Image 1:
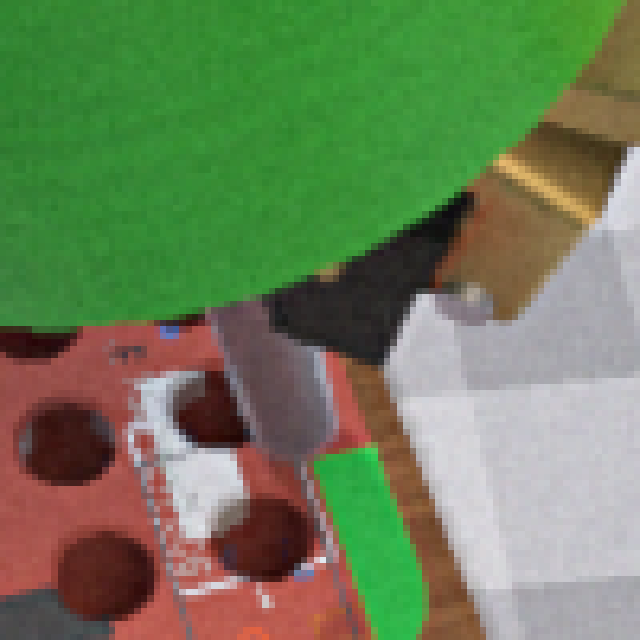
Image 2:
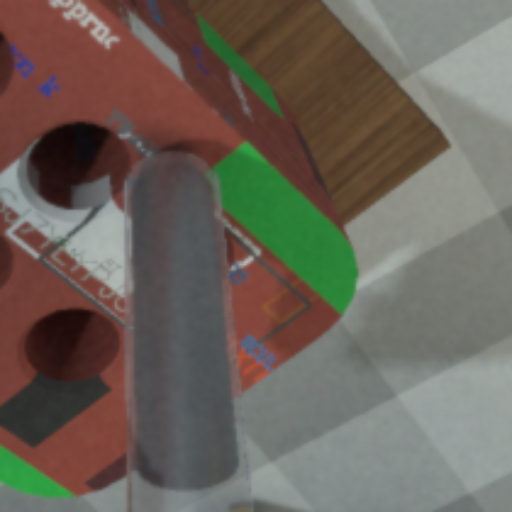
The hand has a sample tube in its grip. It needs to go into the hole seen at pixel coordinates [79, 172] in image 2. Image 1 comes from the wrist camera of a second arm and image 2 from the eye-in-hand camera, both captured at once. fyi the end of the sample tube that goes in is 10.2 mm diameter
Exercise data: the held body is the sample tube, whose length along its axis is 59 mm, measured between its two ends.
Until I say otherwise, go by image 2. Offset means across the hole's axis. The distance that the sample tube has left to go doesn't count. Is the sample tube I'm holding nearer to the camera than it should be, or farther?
It's farther than it should be.
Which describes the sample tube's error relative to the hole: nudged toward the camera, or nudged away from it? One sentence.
It's nudged away from the camera.
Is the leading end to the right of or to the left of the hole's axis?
right
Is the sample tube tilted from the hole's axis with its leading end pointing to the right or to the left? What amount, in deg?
right, 6°
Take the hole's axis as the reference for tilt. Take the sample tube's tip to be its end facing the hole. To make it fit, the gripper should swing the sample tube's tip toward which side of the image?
Left
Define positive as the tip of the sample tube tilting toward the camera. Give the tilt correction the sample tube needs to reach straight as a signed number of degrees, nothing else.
-12
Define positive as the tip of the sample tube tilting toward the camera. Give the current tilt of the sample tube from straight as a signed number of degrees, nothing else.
12
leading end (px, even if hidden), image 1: [295, 427]
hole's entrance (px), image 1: [219, 405]
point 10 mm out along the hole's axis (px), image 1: [219, 355]
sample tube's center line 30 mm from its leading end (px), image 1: [257, 307]
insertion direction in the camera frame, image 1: [0.04, 0.51, 0.86]
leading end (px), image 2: [171, 181]
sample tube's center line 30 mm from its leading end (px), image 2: [185, 437]
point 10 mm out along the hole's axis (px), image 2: [84, 228]
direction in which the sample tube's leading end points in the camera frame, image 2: [-0.02, -0.63, 0.77]
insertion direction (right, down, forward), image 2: [-0.10, -0.45, 0.89]
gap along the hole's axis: 2.3 mm
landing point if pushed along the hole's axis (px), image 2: [168, 169]
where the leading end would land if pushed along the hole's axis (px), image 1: [294, 438]
